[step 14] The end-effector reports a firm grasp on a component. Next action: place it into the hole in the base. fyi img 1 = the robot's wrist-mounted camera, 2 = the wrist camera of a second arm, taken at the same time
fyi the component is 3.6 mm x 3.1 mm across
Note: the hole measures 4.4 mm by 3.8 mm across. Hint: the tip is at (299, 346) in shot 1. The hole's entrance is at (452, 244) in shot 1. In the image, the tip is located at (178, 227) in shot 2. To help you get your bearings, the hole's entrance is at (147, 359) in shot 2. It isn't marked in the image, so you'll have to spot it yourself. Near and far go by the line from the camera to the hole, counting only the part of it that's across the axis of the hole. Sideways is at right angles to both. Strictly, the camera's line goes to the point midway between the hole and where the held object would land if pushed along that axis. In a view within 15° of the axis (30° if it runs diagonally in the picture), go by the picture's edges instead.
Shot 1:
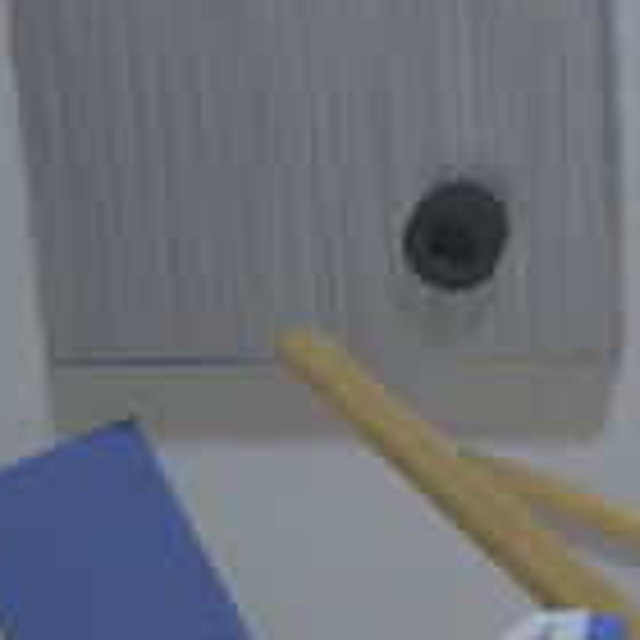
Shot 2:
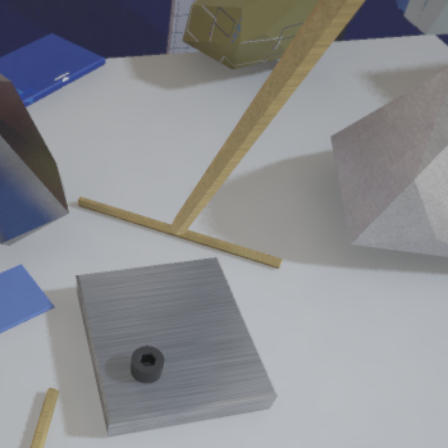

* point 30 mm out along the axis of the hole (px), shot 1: (394, 358)
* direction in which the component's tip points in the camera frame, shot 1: [-0.49, -0.23, 0.84]
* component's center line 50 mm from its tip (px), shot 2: (305, 50)
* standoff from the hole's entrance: 39 mm
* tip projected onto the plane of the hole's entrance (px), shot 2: (158, 341)
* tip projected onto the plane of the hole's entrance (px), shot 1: (391, 198)

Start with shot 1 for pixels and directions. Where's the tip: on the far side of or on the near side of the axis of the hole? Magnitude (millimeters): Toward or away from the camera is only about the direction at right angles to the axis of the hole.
near side, 1 mm

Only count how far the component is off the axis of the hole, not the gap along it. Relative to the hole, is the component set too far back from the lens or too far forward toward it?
Too far forward toward the lens, 1 mm.

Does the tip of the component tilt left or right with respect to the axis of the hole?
left

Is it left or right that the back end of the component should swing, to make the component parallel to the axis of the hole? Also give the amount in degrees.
left, 24°

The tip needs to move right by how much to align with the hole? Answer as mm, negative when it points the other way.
7

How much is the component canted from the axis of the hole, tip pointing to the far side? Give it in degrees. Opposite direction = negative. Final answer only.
17

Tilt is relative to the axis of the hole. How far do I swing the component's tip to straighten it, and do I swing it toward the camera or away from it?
17°, toward the camera

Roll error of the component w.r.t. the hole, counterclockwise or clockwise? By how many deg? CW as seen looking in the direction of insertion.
0°

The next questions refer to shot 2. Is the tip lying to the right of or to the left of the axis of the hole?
right

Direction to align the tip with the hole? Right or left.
left
